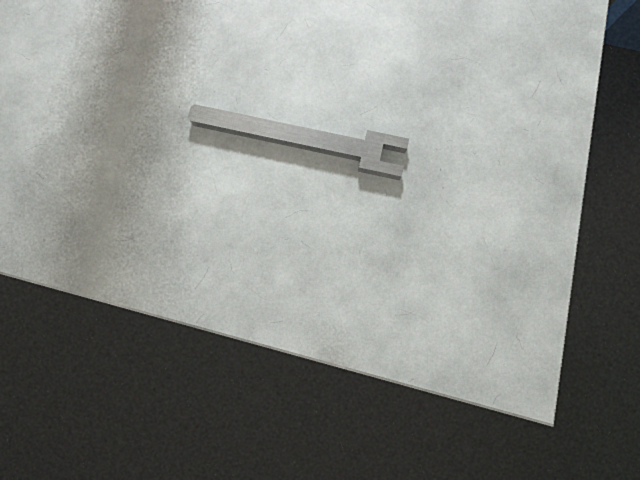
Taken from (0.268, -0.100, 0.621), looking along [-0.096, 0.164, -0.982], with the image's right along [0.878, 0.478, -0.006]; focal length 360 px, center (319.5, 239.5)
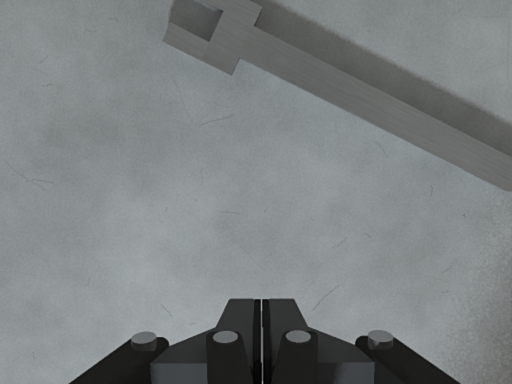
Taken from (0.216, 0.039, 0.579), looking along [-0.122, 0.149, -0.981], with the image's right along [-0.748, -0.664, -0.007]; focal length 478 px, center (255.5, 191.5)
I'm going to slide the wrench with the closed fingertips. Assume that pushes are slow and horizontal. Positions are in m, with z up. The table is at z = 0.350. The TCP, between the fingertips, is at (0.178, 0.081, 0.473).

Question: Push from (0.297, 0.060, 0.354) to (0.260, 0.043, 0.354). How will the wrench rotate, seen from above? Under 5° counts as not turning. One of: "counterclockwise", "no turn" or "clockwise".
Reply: no turn
